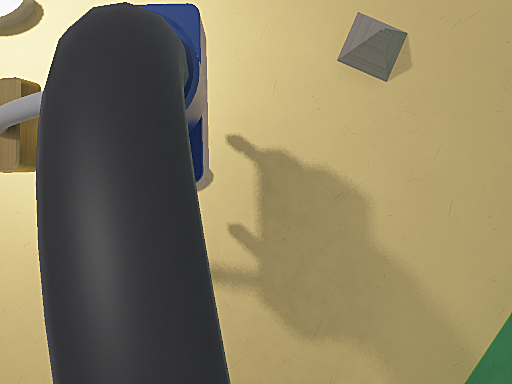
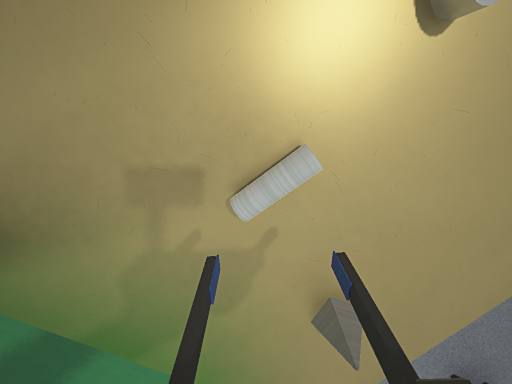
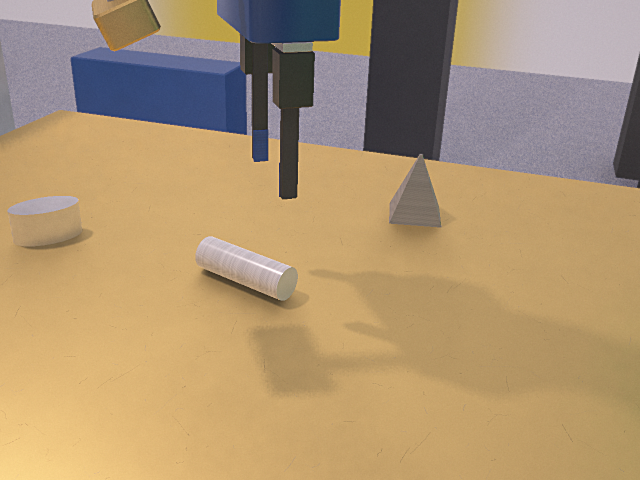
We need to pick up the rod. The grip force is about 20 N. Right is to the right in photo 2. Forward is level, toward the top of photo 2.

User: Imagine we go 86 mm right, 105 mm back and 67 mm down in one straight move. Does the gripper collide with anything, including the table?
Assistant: No.
